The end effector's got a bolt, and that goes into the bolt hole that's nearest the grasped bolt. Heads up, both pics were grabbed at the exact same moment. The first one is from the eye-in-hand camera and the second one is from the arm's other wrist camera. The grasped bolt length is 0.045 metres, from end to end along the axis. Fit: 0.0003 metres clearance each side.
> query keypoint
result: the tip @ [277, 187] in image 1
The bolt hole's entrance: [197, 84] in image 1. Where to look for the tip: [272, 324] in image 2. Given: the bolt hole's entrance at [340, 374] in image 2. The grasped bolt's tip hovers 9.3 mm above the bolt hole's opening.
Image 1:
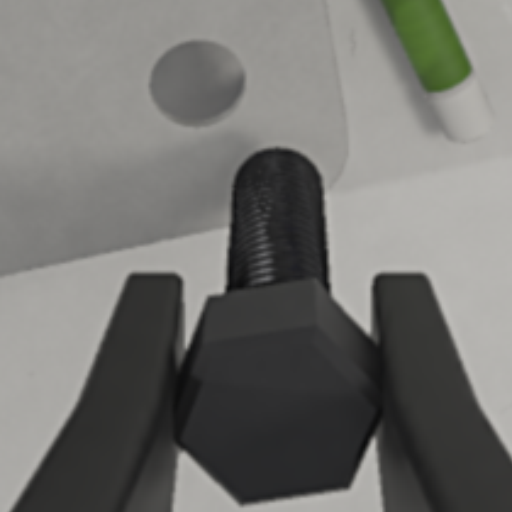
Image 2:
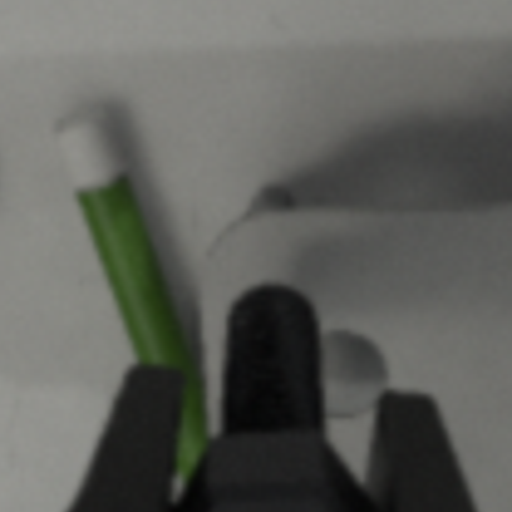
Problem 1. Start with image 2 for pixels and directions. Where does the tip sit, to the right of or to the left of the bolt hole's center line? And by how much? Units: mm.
8.5 mm left

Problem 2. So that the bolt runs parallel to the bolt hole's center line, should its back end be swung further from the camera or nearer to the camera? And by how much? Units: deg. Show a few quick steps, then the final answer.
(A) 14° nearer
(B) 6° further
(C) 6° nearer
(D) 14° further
If it were straight, the bolt would be seen about 20° from end-on
It's seen about 26° from end-on
Its back end leans 26 - 20 = 6° further from the camera, so its tip points nearer to the camera
Answer: C

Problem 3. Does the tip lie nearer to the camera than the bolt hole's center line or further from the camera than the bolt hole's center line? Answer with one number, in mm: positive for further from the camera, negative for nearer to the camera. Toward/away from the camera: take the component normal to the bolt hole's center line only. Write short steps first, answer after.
Image 2: tip at [272, 324], bolt hole at [340, 374]
Image 1: tip at [277, 187], bolt hole at [197, 84]
Let g be the gap along the axis, d the offset away from image 2's camera, and s the offset to the right in image 2
s ≈ -8.5 mm
In image 2 it looks -3.7 mm out along the axis: 0.36 g + 0.93 d + 0.06 s = -3.7
In image 1 it looks 12.3 mm out along the axis: 0.45 g - 0.86 d - 0.23 s = 12.3
Solving: g = 9.4 mm, d = -7.1 mm
Answer: -7.1
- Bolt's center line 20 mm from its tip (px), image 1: [277, 275]
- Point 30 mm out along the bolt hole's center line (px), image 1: [224, 229]
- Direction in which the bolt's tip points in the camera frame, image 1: [0.00, -0.38, 0.92]
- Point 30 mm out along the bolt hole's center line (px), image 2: [317, 490]
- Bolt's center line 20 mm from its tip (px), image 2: [272, 417]
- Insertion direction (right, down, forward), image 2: [0.11, -0.27, 0.96]
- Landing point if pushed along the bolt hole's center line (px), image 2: [282, 296]
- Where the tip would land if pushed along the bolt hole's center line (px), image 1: [267, 145]

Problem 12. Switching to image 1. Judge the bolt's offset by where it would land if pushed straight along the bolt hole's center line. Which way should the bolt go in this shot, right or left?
It should go left.

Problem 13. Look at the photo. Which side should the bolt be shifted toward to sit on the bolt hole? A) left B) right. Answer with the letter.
A

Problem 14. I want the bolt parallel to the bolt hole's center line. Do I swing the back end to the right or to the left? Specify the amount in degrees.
6° right

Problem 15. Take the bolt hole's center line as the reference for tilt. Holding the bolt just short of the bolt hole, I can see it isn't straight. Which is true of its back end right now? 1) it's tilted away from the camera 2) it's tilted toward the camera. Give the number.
2

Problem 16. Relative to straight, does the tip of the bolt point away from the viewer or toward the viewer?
away
